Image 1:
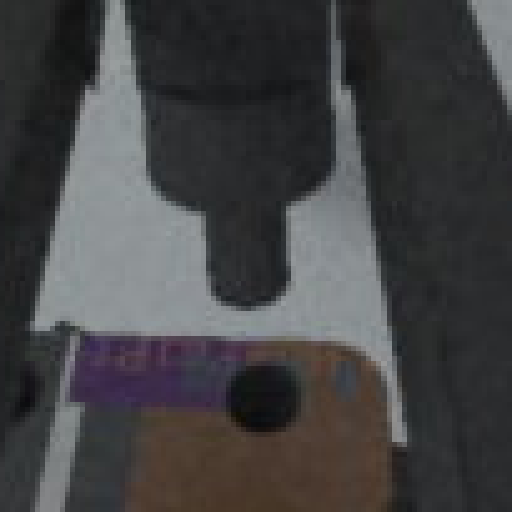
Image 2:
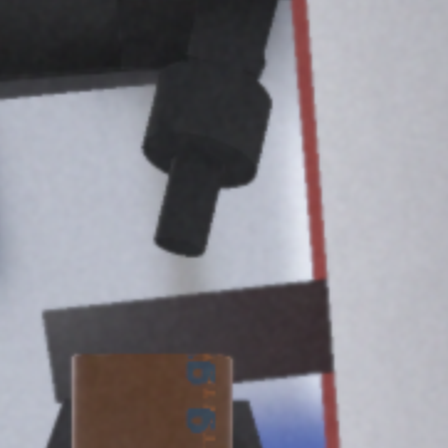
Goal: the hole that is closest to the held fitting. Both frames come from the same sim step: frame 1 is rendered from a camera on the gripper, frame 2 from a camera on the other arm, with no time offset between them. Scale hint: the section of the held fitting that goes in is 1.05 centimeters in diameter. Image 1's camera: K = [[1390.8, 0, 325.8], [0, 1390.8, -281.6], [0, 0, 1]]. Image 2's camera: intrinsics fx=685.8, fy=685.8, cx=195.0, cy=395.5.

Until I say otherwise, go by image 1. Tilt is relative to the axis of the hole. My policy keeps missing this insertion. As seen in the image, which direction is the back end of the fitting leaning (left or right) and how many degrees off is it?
Left, 3 degrees

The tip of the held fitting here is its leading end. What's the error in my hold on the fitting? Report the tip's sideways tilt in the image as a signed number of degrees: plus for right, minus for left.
3°

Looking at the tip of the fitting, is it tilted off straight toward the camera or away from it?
Toward

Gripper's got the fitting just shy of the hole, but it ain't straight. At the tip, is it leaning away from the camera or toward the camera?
Toward

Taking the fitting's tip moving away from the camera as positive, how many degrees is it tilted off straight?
-13°

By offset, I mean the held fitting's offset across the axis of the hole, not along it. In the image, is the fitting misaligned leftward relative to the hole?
Yes

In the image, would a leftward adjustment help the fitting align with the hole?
No

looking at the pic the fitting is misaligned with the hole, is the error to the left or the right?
to the left
